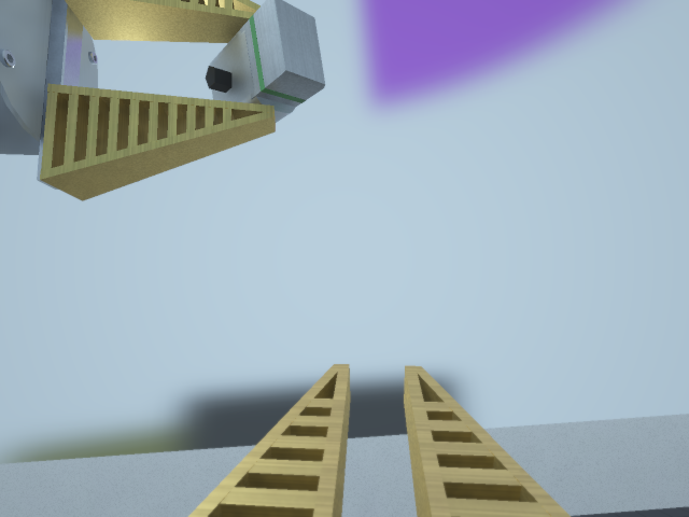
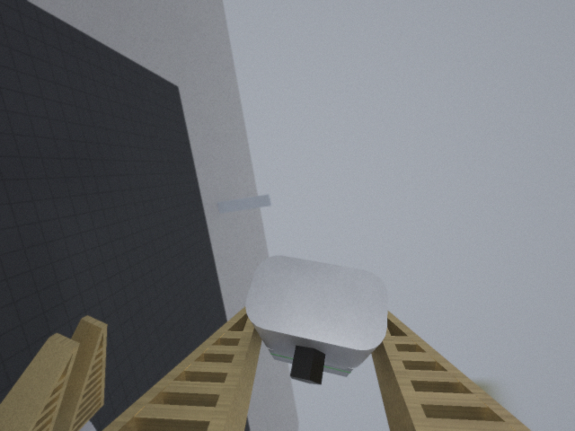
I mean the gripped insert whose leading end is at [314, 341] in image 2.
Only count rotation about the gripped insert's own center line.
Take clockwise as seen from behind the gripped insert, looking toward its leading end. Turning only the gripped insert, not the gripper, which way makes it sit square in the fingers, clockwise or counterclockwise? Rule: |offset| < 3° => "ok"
Counterclockwise

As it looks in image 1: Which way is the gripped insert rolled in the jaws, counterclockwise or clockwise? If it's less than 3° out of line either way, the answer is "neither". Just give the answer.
Counterclockwise
